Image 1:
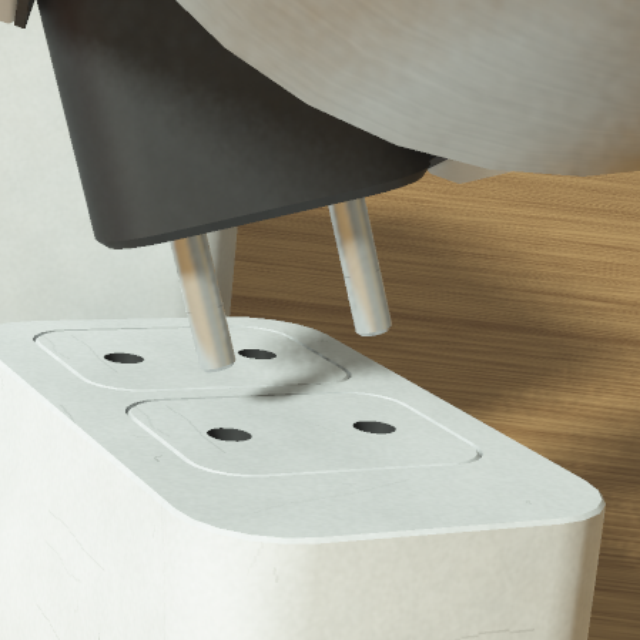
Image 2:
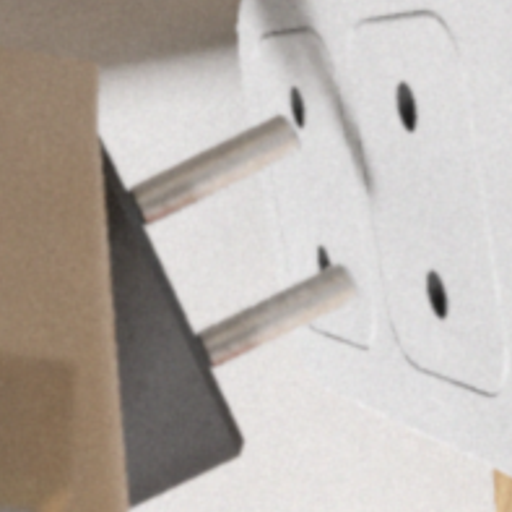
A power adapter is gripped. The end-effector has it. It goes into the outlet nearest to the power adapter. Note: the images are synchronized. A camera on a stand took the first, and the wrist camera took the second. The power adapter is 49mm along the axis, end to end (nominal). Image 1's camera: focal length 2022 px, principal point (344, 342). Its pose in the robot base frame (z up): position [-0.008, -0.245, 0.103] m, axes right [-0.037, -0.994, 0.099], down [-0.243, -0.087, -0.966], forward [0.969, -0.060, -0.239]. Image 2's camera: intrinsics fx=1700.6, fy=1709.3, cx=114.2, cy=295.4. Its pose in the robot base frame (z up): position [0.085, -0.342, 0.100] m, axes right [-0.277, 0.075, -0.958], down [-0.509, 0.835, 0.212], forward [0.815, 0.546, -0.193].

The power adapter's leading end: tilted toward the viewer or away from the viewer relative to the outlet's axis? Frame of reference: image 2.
Toward
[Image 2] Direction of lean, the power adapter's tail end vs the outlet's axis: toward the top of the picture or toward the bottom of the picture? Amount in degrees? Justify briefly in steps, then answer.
Leading end at (324, 207)
20 mm back along its center line: (146, 293)
If it were straight, that would be at (135, 248)
The difference has a component of 47.1 px toward the bottom of the picture
At about 10.01 px/mm, that's 47.1 / 10.01 = 4.7 mm
Its tail end leans asin(4.7 / 20) = 14° that way, so its leading end points toward the top of the picture
=> Down, 14°
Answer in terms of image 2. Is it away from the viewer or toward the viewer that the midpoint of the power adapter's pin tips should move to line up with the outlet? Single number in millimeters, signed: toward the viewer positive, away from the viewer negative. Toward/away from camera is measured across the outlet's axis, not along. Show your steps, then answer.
Image 2: leading end at (324, 207), outlet at (421, 201)
Image 1: leading end at (297, 350), outlet at (303, 430)
Let g be the gap along the axis, d the offset away from image 2's camera, and s the offset downward in image 2
s ≈ -1.5 mm
In image 2 it looks 9.6 mm out along the axis: 0.93 g + 0.37 d = 9.6
In image 1 it looks -1.7 mm across the axis (right is positive): -0.58 d - 0.82 s = -1.7
Solving: g = 8.3 mm, d = 5.1 mm
=> 5.1
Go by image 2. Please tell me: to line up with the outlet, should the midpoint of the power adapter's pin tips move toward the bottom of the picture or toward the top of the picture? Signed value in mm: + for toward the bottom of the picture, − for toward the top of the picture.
1.5
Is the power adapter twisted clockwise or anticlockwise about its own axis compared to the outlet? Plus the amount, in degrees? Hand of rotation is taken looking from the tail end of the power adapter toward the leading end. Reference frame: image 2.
Clockwise, 23°
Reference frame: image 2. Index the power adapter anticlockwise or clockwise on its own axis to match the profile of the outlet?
Anticlockwise
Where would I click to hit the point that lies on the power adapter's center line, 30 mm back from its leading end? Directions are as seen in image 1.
(240, 102)
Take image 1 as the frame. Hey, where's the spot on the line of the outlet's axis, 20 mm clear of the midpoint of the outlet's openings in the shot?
(319, 264)
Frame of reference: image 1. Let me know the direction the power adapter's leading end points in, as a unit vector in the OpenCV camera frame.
[0.21, 0.96, 0.20]
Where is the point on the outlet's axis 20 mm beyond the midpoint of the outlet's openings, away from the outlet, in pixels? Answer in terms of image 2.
(231, 243)
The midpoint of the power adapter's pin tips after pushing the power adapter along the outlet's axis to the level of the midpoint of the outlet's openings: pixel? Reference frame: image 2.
(400, 190)
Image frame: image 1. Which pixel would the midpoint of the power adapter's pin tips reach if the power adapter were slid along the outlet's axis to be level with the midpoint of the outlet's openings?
(290, 417)
